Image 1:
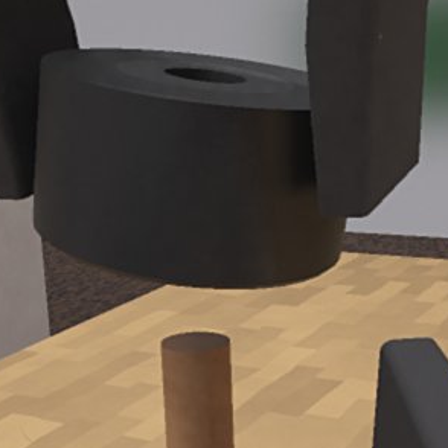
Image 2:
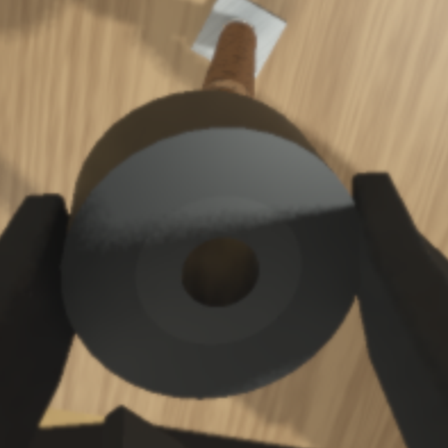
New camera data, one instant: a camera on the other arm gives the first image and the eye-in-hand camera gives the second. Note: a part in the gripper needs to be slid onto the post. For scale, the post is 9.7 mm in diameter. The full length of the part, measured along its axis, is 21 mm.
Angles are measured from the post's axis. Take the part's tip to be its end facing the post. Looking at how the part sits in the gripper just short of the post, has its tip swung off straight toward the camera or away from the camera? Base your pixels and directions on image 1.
Its tip has swung 6° away from the camera.

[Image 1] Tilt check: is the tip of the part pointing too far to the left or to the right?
left

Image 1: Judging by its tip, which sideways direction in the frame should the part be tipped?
Right
